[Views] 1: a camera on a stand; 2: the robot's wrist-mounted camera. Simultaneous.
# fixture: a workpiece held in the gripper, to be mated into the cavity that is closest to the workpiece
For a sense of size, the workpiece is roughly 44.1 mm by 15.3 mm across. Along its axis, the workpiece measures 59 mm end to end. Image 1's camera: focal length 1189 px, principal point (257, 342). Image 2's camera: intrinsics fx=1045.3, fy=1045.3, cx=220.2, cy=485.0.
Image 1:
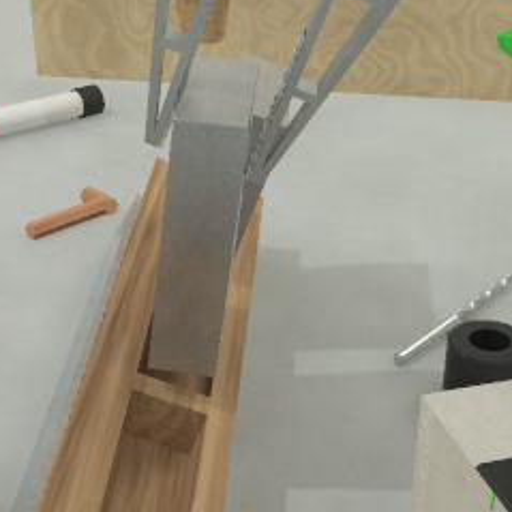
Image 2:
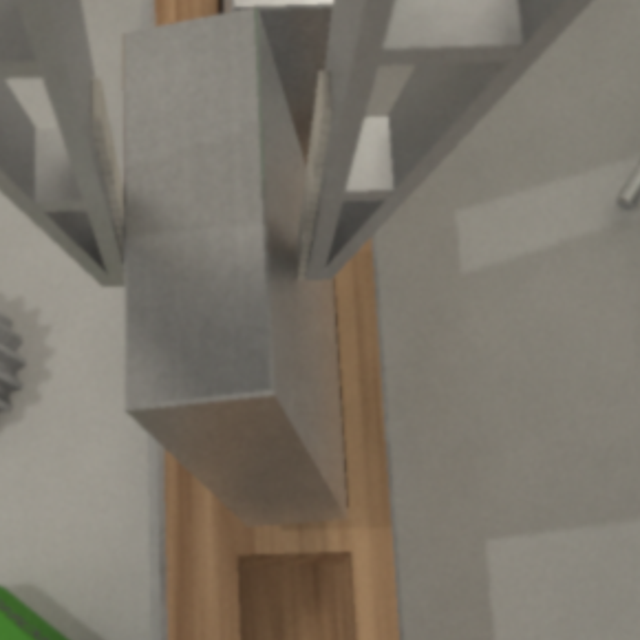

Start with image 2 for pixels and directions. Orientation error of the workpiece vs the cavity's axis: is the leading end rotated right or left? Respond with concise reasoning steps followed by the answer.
Leading end at (290, 386)
50 mm back along its center line: (214, 240)
If it were straight, that would be at (315, 242)
The difference has a component of 101.2 px left
At about 9.0 px/mm, that's 101.2 / 9.0 = 11.2 mm
Its rear end leans asin(11.2 / 50) = 13° that way, so its leading end points right
=> right

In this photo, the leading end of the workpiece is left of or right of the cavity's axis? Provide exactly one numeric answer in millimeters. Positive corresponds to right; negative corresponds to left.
1.3

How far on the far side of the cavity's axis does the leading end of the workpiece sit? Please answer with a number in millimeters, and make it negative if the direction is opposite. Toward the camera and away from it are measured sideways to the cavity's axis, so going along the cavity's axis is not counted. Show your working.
Image 2: leading end at (290, 386), cavity at (285, 369)
Image 1: leading end at (191, 325), cavity at (184, 332)
Let g be the gap along the axis, d the offset away from image 2's camera, and s the offset to the right in image 2
s ≈ 1.3 mm
In image 2 it looks -2.5 mm out along the axis: 0.34 g + 0.94 d - 0.01 s = -2.5
In image 1 it looks 2.1 mm out along the axis: 0.85 g + 0.52 d - 0.06 s = 2.1
Solving: g = 5.4 mm, d = -4.6 mm
=> -4.6

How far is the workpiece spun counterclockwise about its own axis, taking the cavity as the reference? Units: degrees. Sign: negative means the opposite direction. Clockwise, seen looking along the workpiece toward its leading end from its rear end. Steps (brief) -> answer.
Across its leading end, its midline runs from (243, 391) to (339, 381)
Matched to the cavity, that would run from (243, 391) to (339, 381)
So it's rolled about 0°
=> 0
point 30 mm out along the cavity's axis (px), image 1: (226, 230)
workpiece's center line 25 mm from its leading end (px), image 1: (202, 231)
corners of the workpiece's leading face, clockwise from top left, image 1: (170, 279), (229, 287), (215, 378), (147, 368)
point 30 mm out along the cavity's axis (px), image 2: (296, 295)
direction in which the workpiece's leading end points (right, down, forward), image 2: [0.24, 0.24, 0.94]
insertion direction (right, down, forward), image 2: [0.01, 0.23, 0.97]
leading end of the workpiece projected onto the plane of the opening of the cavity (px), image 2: (289, 396)
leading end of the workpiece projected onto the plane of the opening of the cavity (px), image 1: (184, 342)
